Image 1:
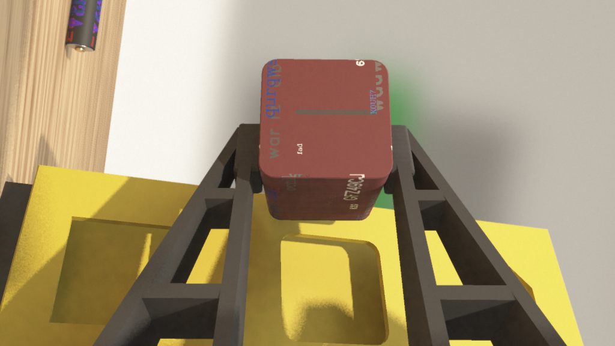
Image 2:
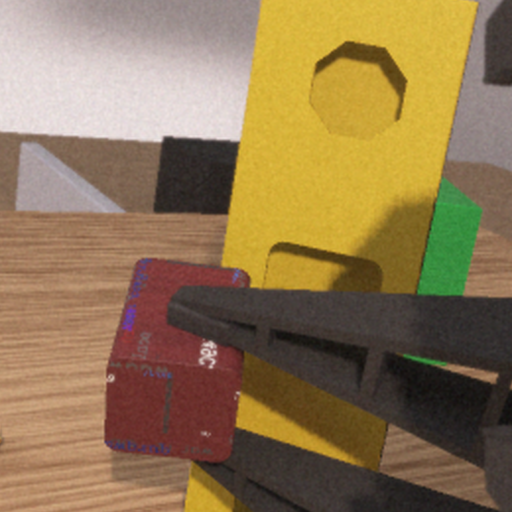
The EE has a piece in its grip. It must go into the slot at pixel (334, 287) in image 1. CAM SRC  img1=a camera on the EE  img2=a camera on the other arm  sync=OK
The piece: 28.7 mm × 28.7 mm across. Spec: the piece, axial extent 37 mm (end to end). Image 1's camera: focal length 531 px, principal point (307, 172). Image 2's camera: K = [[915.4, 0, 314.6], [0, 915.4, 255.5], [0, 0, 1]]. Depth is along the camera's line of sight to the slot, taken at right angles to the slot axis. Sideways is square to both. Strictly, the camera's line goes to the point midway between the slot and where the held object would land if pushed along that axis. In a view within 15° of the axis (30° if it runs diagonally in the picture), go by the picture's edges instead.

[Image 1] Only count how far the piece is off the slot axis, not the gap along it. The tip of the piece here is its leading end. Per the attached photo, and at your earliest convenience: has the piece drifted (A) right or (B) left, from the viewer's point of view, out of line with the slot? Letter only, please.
B
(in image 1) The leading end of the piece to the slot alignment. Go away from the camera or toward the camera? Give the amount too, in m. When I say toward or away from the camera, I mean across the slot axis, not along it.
0.0212 m toward
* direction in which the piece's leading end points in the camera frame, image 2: [-0.01, -0.56, 0.83]
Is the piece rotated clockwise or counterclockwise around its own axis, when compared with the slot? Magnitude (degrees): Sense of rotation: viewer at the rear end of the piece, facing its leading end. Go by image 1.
0.5° clockwise
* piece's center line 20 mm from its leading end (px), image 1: (322, 145)
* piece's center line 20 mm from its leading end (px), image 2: (180, 360)
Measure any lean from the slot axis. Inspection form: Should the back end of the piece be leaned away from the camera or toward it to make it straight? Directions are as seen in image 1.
The back end should be leaned 21.5° away from the camera.
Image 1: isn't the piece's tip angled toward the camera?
no
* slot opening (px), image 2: (317, 306)
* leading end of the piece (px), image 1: (319, 171)
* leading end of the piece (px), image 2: (189, 308)
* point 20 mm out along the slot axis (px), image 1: (364, 258)
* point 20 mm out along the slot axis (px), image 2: (303, 331)
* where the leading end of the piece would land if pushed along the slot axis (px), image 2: (198, 299)
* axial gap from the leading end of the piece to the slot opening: 0.0080 m
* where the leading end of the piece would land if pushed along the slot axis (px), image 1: (310, 185)
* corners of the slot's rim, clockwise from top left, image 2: (270, 238), (386, 263), (364, 372), (252, 346)
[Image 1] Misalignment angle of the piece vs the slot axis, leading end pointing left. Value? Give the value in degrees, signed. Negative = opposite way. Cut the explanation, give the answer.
-6.1
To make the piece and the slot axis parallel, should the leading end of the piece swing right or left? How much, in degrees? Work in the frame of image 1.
6.1° left
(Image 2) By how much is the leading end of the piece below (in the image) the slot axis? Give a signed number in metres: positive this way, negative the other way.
-0.0002
